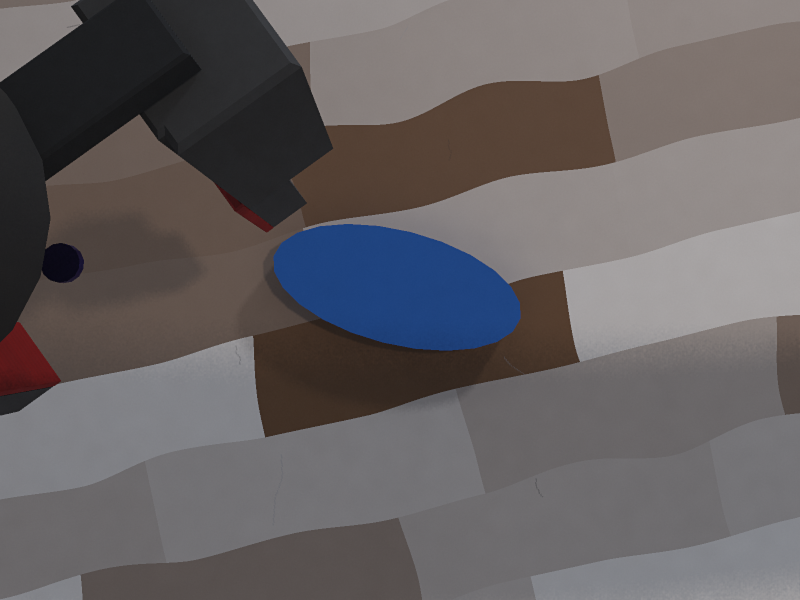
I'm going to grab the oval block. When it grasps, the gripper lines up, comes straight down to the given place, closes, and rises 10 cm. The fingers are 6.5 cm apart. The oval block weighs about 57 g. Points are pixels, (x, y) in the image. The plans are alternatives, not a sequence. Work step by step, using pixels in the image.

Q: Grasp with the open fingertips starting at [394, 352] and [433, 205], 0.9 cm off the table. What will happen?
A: Way in: clear.
The fingers overlap it by 0.7 cm from their tips.
Width at the pads: 4.7 cm
Once gripped, the pads press on it head-on.
Weight: about 57 g
Center of mass: [396, 288], 0.6 cm horizontally from the middle of where it's gripped
The pads can hold that.
Answer: It's held firmly, and lifts cleanly.

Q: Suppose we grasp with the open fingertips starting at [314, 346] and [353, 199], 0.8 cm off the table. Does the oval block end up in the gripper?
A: Way in: clear.
The fingers overlap it by 0.8 cm from their tips.
Width at the pads: 4.3 cm
Once gripped, the pads press on it about 10° from head-on.
Weight: about 57 g
Center of mass: [396, 288], 2.7 cm horizontally from the middle of where it's gripped
The pads can hold that.
Answer: Yes

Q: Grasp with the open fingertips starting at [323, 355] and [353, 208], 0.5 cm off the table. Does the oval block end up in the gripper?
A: Way in: clear.
The fingers overlap it by 1.2 cm from their tips.
Width at the pads: 4.4 cm
Once gripped, the pads press on it about 10° from head-on.
Weight: about 57 g
Center of mass: [396, 288], 2.5 cm horizontally from the middle of where it's gripped
The pads can hold that.
Answer: Yes.

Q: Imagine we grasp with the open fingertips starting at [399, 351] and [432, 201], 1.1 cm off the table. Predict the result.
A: Way in: clear.
The fingers overlap it by 0.5 cm from their tips.
Width at the pads: 4.7 cm
Once gripped, the pads press on it head-on.
Weight: about 57 g
Center of mass: [396, 288], 0.7 cm horizontally from the middle of where it's gripped
The pads can hold that.
Answer: It's held firmly, and lifts cleanly.

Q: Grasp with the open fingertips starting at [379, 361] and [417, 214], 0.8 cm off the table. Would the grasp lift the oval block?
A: Way in: clear.
The fingers overlap it by 0.8 cm from their tips.
Width at the pads: 4.7 cm
Once gripped, the pads press on it head-on.
Weight: about 57 g
Center of mass: [396, 288], 0.0 cm horizontally from the middle of where it's gripped
The pads can hold that.
Answer: Yes.

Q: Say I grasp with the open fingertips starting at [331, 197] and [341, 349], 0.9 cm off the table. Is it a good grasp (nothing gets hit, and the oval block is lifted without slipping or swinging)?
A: Way in: clear.
The fingers overlap it by 0.7 cm from their tips.
Width at the pads: 4.6 cm
Once gripped, the pads press on it about 10° from head-on.
Weight: about 57 g
Center of mass: [396, 288], 2.6 cm horizontally from the middle of where it's gripped
The pads can hold that.
Answer: Yes
